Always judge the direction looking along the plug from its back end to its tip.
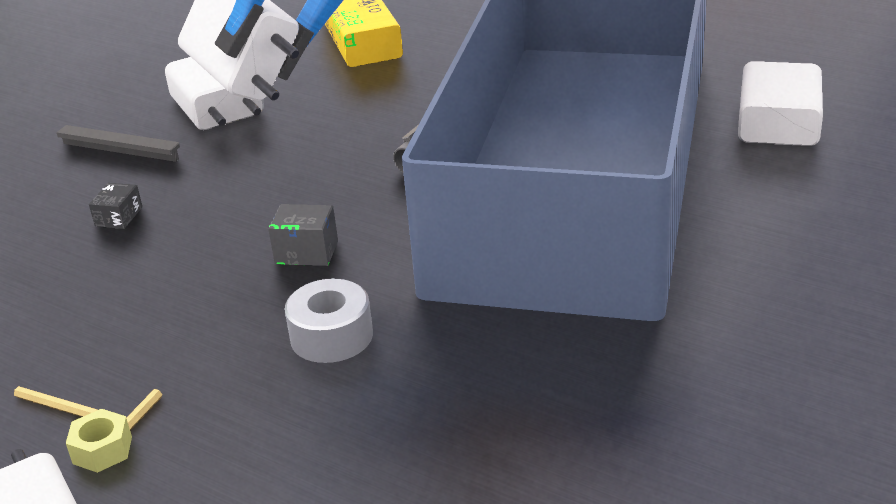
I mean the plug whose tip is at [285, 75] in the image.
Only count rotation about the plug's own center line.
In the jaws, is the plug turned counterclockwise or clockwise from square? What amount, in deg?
clockwise, 6 degrees
